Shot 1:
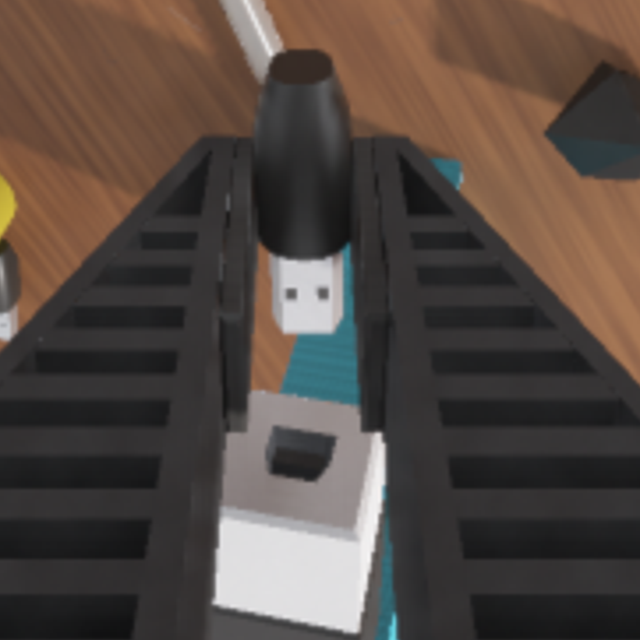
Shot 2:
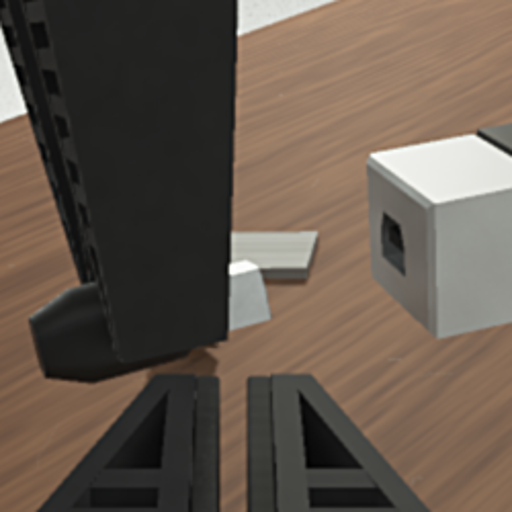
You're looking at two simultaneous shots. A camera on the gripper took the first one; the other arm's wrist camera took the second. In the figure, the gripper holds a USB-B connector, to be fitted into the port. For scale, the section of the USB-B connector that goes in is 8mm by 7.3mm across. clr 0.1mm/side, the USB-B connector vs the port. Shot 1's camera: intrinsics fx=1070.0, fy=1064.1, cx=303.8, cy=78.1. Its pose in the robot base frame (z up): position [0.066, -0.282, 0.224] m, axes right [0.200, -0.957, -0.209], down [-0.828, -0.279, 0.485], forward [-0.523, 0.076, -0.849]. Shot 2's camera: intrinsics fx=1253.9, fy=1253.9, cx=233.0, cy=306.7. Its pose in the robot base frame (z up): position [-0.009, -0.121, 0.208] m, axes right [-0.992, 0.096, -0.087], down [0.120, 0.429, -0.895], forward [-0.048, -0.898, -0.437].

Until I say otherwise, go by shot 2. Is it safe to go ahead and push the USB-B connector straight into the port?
Not yet. Tilt the USB-B connector's rear end 3° toward the top of the picture, pivoting on its tip. Turn it 12° clockwise, as seen from its rear end. Shift the USB-B connector 0.0025 m toward the top of the picture and 0.0018 m toward the viewer. Then push it straight in.
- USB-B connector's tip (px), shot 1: [308, 313]
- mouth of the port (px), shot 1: [298, 453]
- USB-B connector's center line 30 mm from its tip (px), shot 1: [301, 83]
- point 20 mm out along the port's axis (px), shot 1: [298, 332]
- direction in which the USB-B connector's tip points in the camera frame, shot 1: [0.02, 0.89, 0.46]
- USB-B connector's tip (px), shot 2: [258, 288]
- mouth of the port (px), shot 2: [392, 242]
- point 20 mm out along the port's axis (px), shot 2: [260, 270]
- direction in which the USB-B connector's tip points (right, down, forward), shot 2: [0.94, -0.25, 0.24]
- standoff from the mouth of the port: 0.0203 m
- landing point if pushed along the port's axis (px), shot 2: [391, 260]
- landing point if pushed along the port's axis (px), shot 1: [307, 436]
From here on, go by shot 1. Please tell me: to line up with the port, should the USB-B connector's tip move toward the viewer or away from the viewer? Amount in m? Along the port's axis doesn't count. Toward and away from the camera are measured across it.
toward, 0.0028 m
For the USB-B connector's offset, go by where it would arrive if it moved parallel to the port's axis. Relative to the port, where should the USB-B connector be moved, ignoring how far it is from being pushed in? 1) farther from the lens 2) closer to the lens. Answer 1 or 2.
2
